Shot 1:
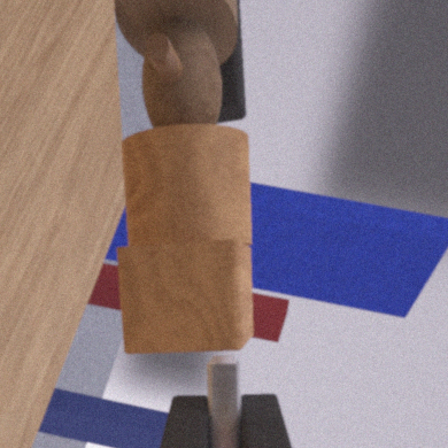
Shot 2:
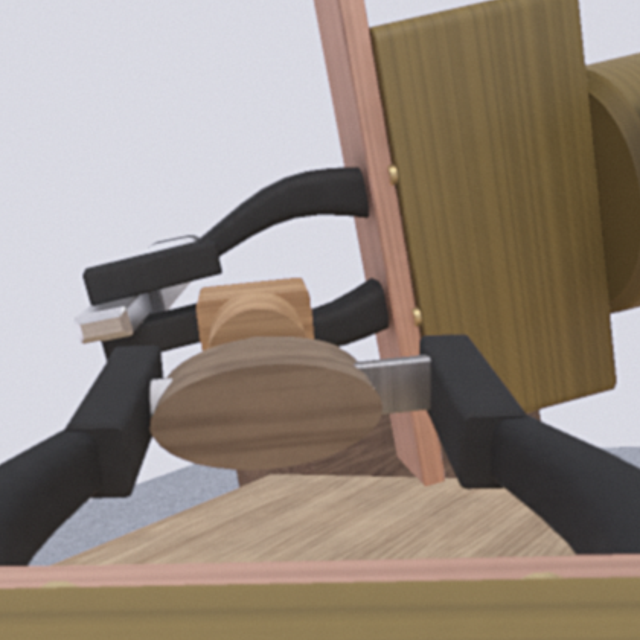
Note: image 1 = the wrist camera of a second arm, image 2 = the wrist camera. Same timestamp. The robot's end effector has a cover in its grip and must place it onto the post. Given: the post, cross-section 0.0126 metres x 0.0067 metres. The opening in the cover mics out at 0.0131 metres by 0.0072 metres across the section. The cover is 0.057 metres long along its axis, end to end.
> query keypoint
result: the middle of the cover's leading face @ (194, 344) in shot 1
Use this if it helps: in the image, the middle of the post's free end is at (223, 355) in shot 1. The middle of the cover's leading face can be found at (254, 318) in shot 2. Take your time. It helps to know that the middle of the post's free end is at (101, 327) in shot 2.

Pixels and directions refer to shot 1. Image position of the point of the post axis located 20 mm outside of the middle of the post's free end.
(221, 257)
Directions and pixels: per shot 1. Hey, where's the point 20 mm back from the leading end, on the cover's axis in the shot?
(188, 204)
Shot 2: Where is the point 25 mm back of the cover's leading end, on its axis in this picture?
(258, 352)
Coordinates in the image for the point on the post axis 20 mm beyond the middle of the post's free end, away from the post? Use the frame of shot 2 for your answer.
(72, 354)
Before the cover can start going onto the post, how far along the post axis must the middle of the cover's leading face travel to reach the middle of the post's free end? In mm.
2 mm
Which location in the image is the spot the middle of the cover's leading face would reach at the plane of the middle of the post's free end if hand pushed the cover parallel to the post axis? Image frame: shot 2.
(255, 316)
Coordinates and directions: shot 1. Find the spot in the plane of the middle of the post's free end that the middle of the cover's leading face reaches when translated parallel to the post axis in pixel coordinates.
(195, 354)
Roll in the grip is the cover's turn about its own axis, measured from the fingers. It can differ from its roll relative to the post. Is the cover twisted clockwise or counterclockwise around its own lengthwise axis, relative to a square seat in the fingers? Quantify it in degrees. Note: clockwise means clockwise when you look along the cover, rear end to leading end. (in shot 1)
counterclockwise, 2.9 degrees
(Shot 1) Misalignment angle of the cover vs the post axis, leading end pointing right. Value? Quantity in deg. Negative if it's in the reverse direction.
1.3
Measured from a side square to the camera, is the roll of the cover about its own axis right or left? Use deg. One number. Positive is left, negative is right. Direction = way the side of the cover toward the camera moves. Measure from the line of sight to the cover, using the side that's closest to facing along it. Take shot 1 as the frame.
9.8
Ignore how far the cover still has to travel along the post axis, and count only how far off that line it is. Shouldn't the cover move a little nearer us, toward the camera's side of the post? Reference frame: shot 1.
No
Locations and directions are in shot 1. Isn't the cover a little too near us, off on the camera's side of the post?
Yes
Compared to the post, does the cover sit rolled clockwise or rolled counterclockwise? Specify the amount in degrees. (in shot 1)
clockwise, 6.9 degrees
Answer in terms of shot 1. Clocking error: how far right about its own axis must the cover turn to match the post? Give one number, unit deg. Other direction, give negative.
6.9
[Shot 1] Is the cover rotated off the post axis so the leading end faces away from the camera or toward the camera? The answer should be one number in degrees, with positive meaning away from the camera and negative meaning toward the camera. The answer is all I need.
7.0
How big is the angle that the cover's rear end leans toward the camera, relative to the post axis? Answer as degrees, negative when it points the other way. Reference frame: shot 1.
7.0
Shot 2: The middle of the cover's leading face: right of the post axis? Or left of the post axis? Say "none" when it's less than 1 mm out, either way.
right
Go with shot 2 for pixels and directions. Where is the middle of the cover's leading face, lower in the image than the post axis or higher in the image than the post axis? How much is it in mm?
higher, 3 mm
